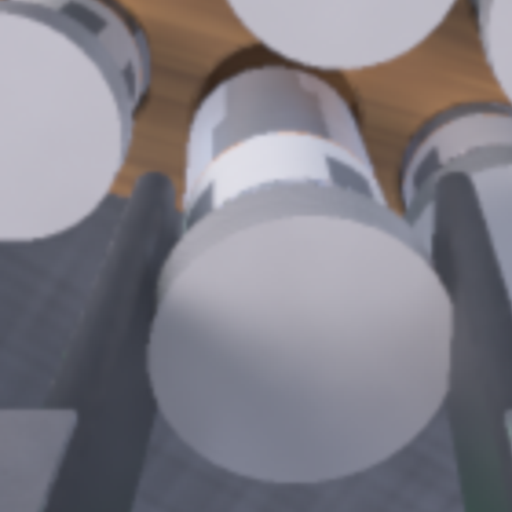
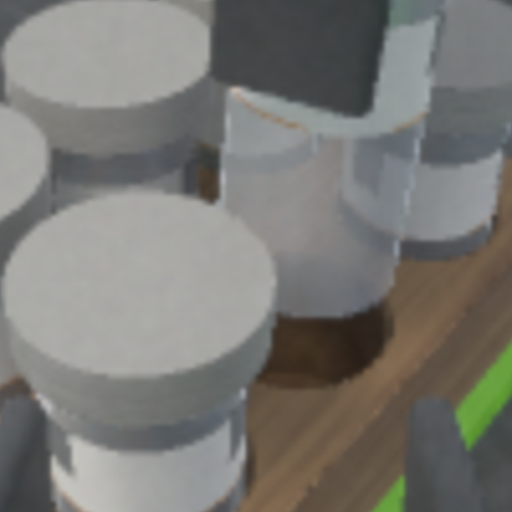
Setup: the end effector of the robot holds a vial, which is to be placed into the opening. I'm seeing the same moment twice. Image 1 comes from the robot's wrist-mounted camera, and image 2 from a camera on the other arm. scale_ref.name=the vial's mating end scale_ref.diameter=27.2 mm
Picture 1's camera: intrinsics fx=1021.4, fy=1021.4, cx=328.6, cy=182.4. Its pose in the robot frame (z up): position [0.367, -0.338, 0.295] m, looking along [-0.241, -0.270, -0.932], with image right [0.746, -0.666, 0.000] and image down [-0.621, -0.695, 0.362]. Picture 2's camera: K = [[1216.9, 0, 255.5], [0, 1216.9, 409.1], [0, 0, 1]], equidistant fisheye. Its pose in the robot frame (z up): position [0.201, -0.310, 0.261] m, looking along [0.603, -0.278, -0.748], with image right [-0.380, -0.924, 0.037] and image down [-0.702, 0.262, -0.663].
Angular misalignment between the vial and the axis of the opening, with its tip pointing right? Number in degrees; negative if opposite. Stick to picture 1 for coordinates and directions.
-6
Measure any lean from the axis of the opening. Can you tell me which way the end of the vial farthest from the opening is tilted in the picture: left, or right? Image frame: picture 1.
Right
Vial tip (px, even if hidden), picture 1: [273, 147]
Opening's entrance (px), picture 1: [276, 124]
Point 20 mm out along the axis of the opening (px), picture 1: [270, 165]
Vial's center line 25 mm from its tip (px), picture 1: [283, 209]
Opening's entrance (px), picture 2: [297, 318]
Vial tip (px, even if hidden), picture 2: [303, 266]
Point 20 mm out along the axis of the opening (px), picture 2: [305, 220]
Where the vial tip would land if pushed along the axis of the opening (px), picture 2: [298, 318]
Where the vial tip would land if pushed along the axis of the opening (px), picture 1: [277, 126]
